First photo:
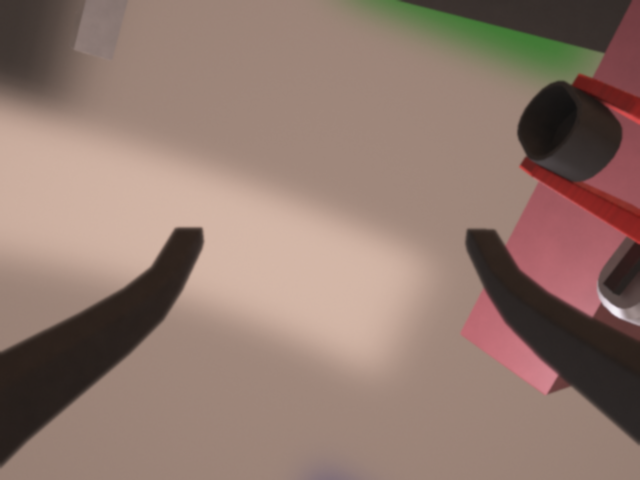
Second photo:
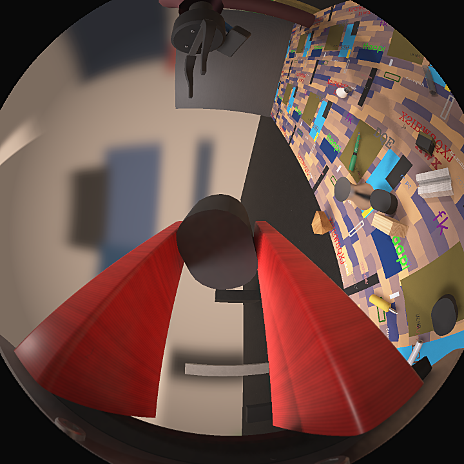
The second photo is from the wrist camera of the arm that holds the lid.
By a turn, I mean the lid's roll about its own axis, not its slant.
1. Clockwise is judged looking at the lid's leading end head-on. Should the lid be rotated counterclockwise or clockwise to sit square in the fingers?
counterclockwise

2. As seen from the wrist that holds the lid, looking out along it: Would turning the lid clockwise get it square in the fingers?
yes

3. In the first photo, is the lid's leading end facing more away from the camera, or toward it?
toward

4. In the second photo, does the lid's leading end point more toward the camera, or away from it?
away

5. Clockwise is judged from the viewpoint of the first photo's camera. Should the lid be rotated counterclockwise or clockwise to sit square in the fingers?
counterclockwise

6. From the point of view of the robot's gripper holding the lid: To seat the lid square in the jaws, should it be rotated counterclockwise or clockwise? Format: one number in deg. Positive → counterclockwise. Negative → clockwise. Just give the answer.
-16.3
